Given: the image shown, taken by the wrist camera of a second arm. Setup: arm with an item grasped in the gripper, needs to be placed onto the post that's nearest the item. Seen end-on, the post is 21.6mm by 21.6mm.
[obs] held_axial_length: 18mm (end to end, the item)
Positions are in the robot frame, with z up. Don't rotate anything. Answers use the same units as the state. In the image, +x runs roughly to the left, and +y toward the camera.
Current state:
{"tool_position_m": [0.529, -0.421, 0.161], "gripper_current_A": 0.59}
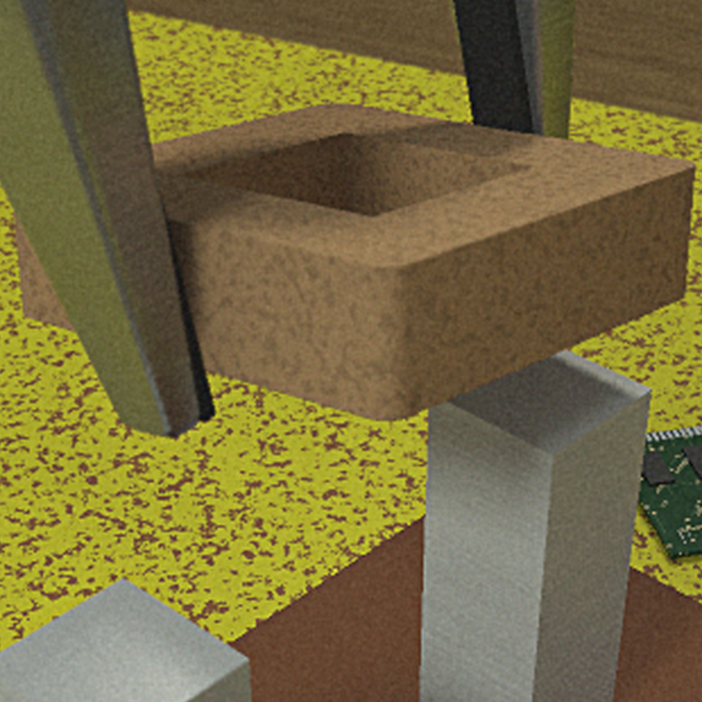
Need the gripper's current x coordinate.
0.529 m

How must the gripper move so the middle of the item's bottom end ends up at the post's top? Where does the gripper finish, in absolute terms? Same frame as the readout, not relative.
[0.504, -0.423, 0.148]
